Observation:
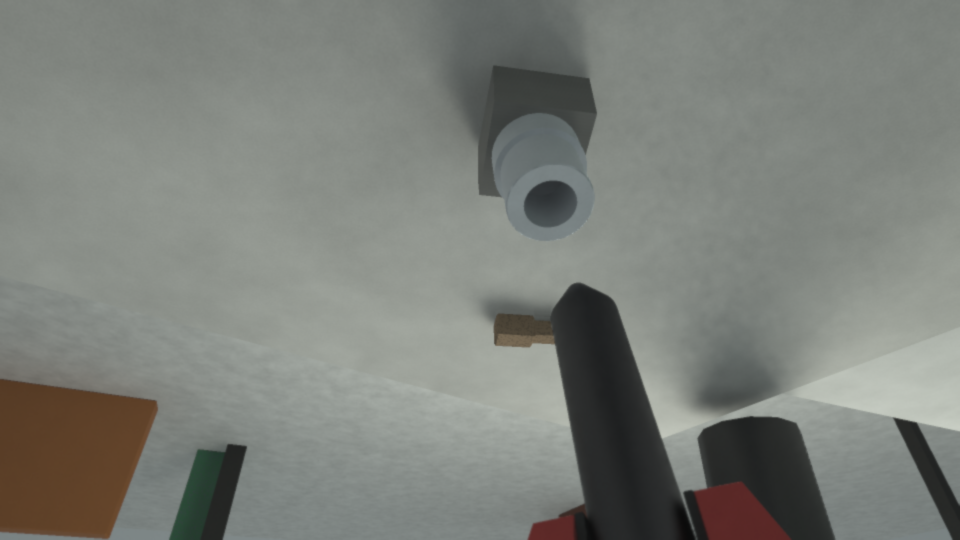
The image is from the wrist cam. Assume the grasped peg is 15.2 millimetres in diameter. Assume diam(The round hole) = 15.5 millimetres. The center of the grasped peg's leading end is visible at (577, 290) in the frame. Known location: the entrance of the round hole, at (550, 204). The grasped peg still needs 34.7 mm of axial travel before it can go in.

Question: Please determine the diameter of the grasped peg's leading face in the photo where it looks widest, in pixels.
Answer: 20 px
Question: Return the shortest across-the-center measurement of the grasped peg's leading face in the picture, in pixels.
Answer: 15 px
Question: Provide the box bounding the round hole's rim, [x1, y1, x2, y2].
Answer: [523, 180, 577, 227]
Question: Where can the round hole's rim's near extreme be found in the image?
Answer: (543, 181)
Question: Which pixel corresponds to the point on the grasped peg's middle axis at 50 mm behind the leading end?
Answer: (627, 484)
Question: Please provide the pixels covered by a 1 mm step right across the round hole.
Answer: 3.5
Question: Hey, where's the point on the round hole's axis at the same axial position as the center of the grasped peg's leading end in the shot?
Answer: (572, 277)
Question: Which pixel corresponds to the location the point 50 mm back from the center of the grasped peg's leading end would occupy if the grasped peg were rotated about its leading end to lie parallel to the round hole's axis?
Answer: (635, 480)
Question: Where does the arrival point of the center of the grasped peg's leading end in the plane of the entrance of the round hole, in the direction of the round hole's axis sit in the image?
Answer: (554, 216)
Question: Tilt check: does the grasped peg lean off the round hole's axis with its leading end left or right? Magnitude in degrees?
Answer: Right, 1.6°
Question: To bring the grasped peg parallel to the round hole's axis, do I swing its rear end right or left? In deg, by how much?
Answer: Right, 1.6°
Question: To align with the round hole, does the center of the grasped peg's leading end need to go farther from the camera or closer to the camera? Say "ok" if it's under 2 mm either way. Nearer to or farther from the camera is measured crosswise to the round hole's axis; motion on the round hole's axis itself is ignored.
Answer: Closer
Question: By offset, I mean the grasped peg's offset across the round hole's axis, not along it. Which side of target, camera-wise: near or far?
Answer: Far.
